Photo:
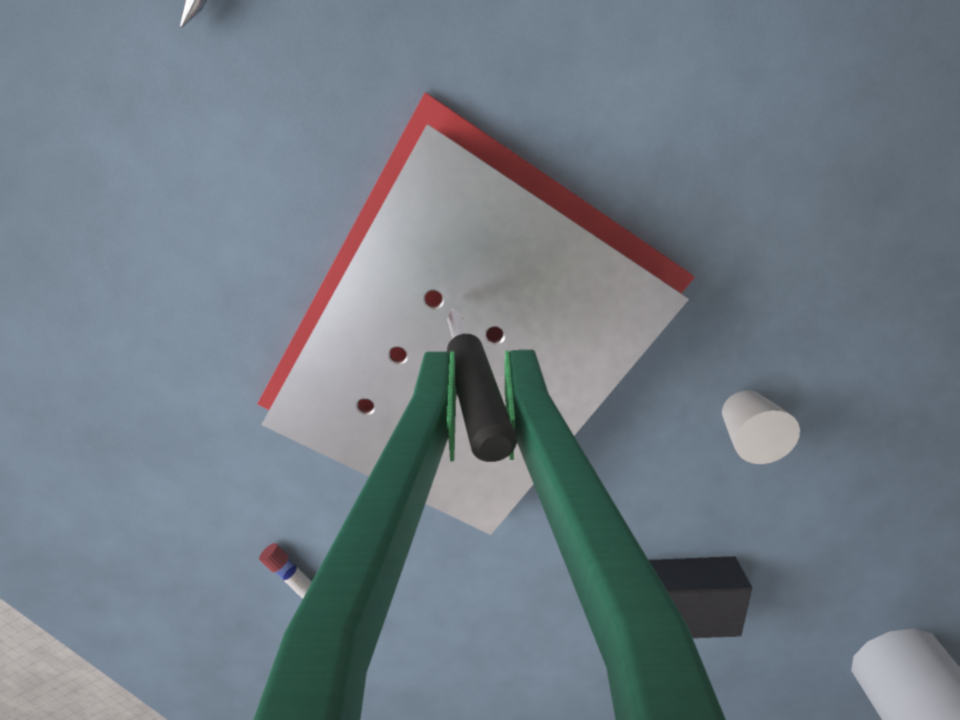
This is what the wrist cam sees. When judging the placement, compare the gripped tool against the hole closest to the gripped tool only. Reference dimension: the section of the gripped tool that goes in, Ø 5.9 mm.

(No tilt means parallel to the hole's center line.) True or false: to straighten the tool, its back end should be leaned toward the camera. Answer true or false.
true
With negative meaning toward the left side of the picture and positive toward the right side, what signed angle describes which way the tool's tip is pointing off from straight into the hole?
-10°
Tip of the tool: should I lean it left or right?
Right.
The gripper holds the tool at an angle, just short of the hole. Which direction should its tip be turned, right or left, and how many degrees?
Right, 10 degrees
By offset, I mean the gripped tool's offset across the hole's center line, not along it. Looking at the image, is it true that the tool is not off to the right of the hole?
No
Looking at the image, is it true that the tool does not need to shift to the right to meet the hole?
Yes
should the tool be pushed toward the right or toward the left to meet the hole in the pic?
toward the left
